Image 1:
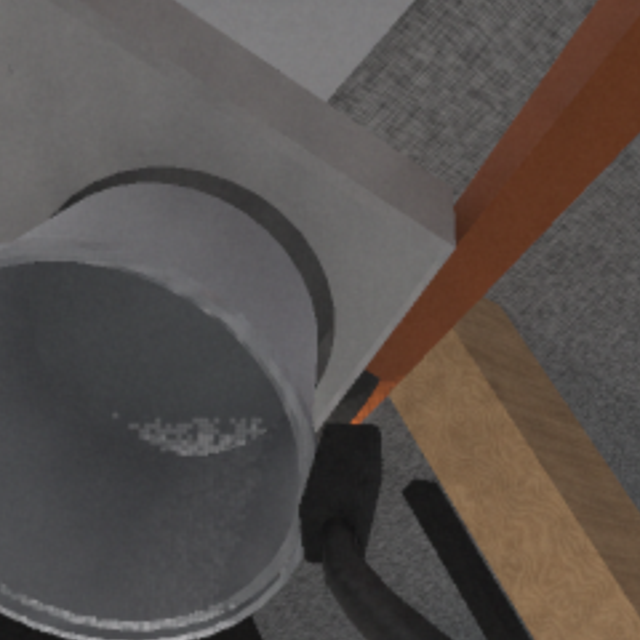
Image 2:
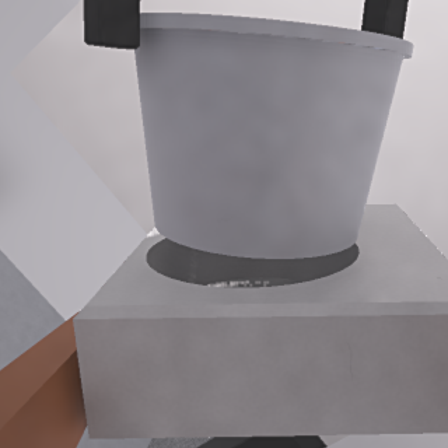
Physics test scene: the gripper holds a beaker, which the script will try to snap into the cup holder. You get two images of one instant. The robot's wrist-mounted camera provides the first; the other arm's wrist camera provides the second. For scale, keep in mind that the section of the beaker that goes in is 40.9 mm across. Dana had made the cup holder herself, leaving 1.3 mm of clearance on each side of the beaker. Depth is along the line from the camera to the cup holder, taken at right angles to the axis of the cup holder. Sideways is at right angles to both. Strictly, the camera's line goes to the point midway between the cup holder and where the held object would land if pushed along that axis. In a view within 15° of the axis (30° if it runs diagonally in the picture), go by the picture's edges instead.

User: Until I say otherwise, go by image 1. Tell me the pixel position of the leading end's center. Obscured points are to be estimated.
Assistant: [170, 329]
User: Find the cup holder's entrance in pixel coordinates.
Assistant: [181, 317]
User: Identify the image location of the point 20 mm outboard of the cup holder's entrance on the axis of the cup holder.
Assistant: [155, 389]
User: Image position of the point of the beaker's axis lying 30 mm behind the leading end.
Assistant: [107, 437]
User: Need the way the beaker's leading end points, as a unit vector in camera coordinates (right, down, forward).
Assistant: [0.09, -0.56, 0.82]
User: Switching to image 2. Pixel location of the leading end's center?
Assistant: [257, 225]
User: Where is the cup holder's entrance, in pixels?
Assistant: [254, 248]
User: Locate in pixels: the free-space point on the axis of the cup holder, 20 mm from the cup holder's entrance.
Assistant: [251, 151]
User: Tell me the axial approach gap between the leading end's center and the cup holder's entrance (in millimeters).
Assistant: 5 mm
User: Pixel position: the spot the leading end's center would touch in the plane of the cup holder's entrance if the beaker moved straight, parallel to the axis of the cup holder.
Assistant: [258, 248]
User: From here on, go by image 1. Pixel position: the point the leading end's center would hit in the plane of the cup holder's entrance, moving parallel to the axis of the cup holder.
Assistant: [176, 313]
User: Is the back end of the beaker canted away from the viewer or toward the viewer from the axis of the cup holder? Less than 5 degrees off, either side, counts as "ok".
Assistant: ok
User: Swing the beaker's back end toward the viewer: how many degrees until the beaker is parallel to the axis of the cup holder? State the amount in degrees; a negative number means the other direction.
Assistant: -1
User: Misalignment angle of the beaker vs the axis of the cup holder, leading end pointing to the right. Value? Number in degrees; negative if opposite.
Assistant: +5
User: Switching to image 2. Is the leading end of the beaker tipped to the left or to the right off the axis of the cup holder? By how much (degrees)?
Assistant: left, 5 degrees
